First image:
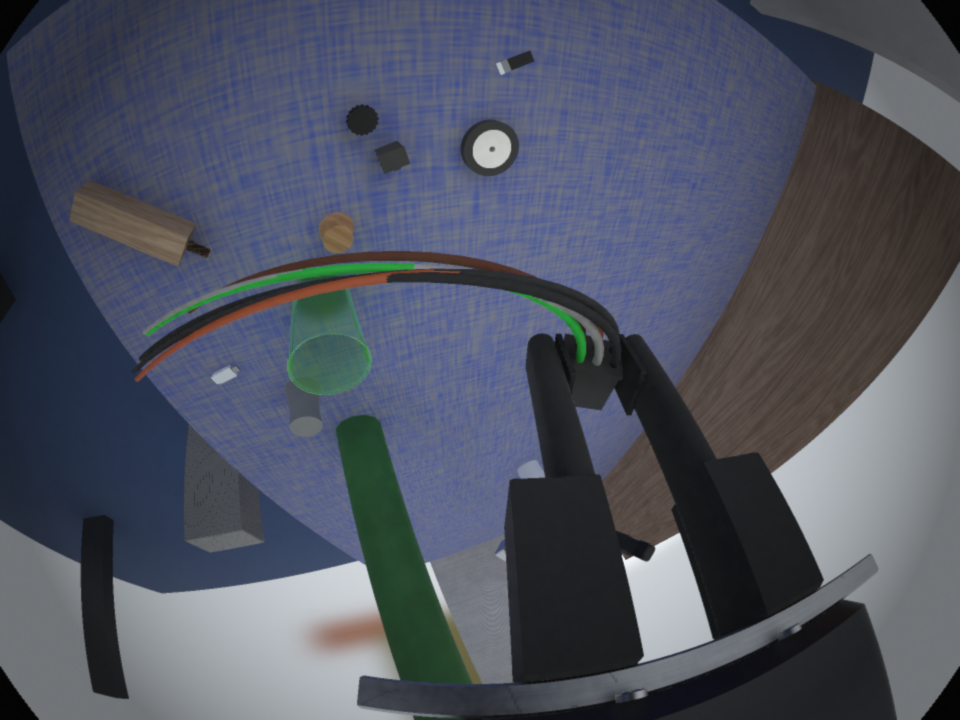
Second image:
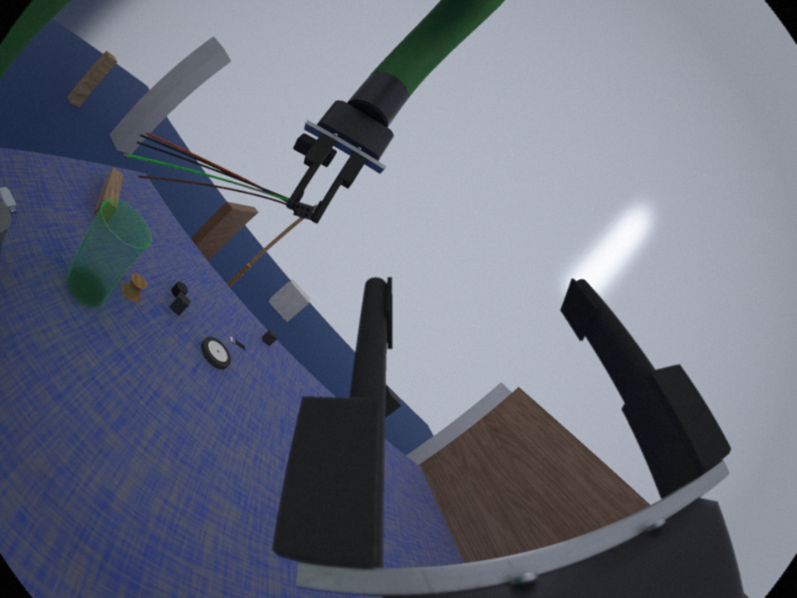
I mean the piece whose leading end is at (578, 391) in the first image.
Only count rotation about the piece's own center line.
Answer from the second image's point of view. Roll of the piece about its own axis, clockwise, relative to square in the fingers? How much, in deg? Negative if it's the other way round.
-11
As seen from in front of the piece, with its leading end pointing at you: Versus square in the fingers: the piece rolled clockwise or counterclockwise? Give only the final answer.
counterclockwise
